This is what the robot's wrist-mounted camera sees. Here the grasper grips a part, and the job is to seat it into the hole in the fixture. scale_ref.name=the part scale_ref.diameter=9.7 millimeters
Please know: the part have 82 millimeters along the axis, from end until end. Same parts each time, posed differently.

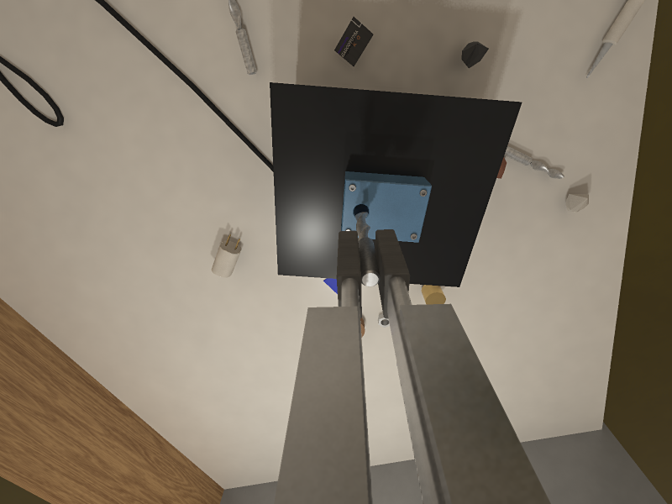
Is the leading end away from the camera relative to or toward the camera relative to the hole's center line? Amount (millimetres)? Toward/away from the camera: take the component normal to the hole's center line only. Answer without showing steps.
0 mm
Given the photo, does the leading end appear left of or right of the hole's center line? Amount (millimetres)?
0 mm
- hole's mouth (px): (361, 211)
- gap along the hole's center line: 7 mm

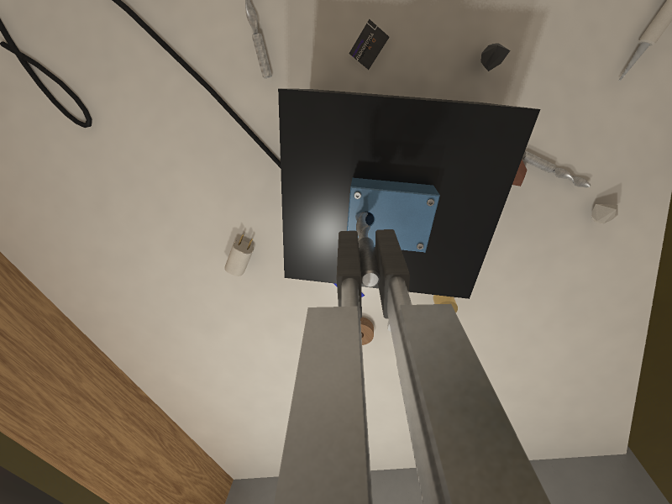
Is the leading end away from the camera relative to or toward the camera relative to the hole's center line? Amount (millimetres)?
toward, 4 mm
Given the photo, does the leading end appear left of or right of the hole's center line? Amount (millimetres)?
left, 4 mm
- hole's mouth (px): (366, 219)
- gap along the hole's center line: 1 mm

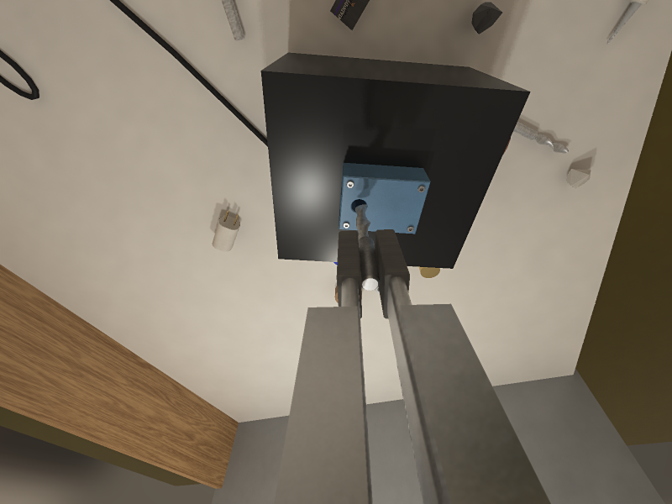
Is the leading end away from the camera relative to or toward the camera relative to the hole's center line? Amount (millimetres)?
toward, 4 mm
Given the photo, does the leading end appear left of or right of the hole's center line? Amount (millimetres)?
right, 2 mm
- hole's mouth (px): (359, 206)
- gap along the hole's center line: 9 mm

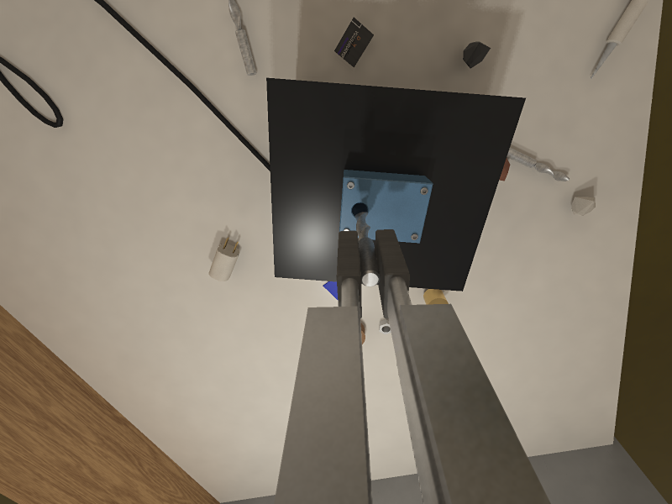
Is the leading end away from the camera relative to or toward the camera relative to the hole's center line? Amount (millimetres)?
away, 4 mm
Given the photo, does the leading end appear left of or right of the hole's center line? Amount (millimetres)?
right, 1 mm
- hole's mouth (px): (359, 210)
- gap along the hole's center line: 0 mm

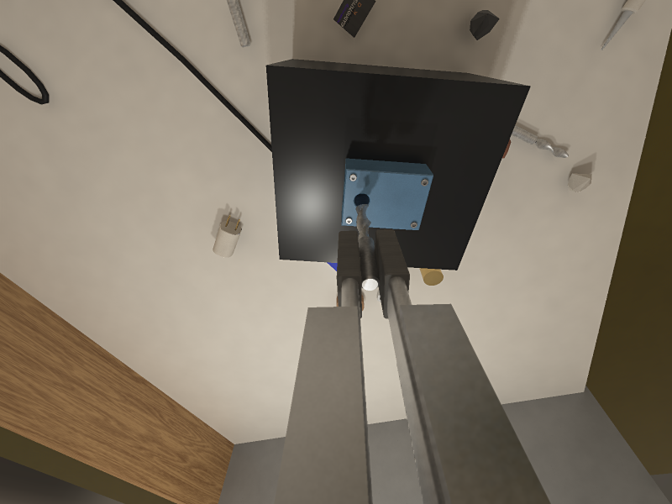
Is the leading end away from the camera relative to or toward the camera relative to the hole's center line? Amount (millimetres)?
0 mm
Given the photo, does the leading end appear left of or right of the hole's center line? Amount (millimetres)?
0 mm
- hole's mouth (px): (361, 200)
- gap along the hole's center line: 10 mm

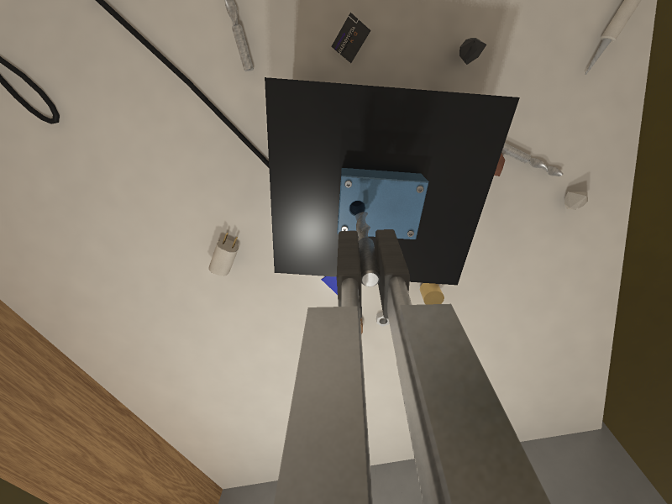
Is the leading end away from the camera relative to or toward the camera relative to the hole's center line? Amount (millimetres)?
away, 3 mm
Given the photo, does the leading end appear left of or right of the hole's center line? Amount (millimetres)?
right, 2 mm
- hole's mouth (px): (357, 208)
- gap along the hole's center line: 6 mm

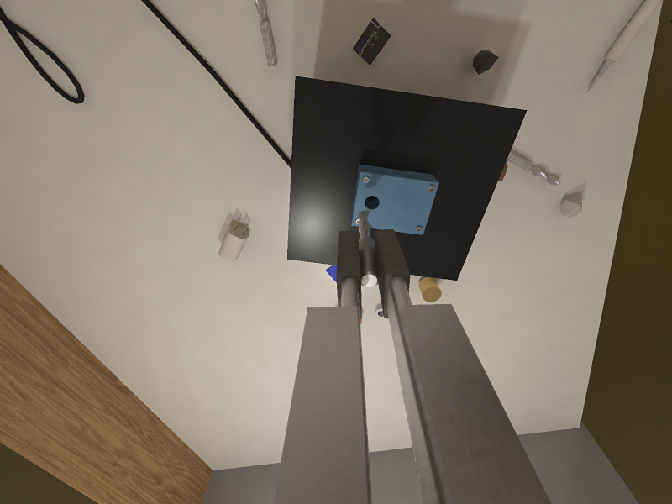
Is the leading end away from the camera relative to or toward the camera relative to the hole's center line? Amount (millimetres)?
toward, 3 mm
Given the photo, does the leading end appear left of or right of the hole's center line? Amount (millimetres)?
left, 7 mm
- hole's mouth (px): (372, 202)
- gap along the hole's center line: 25 mm

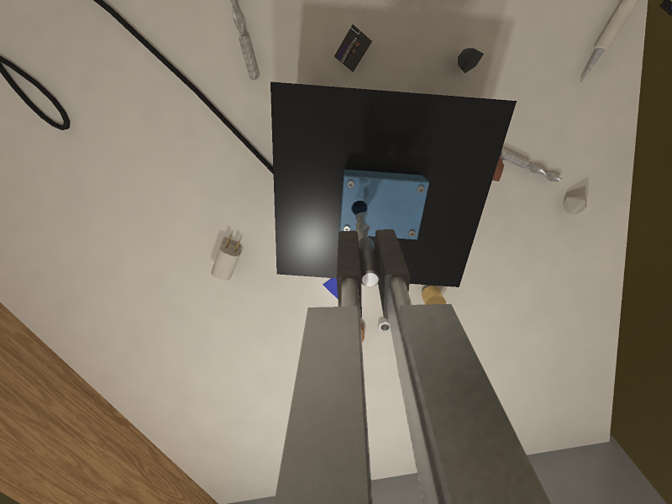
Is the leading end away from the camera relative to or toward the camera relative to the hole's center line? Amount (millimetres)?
away, 2 mm
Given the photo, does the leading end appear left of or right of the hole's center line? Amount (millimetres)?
right, 1 mm
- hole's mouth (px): (359, 208)
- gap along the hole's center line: 10 mm
